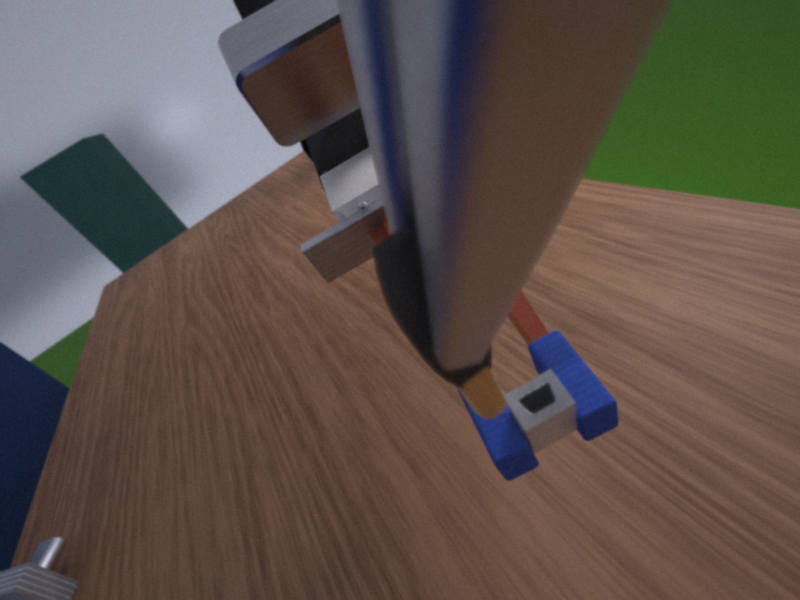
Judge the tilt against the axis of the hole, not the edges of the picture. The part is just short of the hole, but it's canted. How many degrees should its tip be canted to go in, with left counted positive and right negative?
+3°
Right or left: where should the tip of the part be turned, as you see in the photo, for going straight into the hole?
left
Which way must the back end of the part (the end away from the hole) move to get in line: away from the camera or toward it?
Toward it
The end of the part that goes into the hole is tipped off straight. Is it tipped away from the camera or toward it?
toward
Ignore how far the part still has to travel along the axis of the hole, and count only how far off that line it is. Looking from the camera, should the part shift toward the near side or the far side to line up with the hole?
Far side
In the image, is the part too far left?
Yes
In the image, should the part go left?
No
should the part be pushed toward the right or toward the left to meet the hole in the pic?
toward the right
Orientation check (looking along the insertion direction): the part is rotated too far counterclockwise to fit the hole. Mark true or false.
True
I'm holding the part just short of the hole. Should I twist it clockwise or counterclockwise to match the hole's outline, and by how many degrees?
Clockwise, 9 degrees.
